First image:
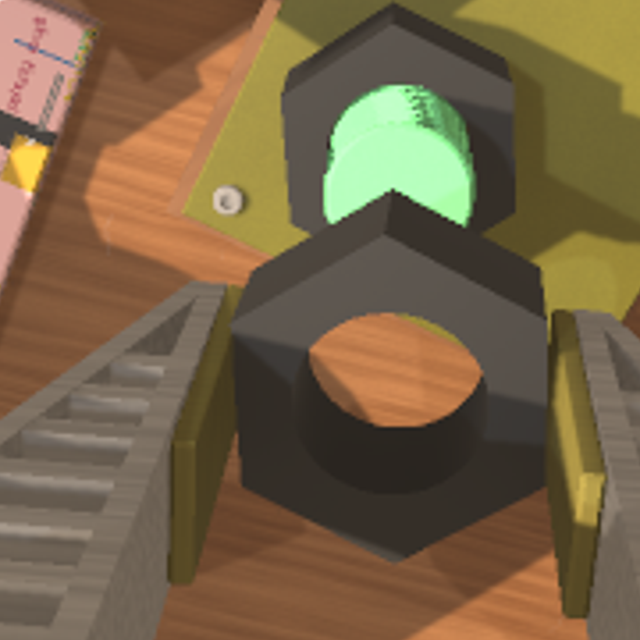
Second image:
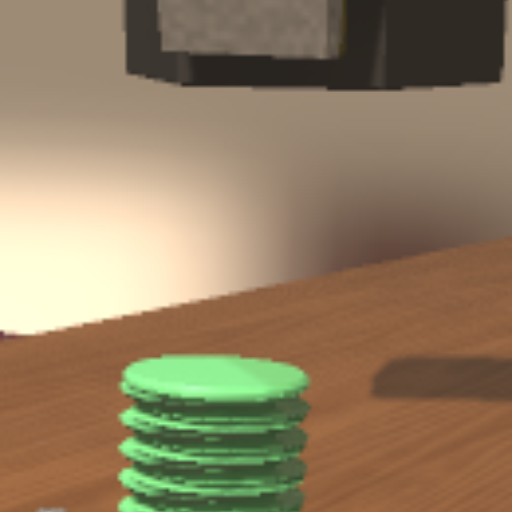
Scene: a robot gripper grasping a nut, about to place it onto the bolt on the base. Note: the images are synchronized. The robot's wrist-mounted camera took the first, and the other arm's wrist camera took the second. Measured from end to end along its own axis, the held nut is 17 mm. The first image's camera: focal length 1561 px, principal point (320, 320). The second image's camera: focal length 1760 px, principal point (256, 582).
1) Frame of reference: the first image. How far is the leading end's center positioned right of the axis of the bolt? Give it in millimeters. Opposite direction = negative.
0
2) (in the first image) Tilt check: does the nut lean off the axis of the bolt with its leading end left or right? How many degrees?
right, 3°
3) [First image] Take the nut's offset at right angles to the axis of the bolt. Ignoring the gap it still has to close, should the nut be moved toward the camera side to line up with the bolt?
Yes
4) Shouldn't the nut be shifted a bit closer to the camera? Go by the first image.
Yes
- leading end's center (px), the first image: (397, 345)
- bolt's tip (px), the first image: (399, 197)
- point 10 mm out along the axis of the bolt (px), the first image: (399, 221)
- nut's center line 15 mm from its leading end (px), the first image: (390, 398)
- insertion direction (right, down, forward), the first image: [0.05, -0.37, 0.93]
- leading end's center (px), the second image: (310, 78)
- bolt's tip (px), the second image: (216, 370)
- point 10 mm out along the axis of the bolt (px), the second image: (220, 272)
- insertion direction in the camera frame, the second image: [-0.04, 0.96, 0.29]
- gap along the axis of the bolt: 29 mm
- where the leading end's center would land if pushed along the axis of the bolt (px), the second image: (295, 377)
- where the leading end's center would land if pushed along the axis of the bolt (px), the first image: (397, 258)
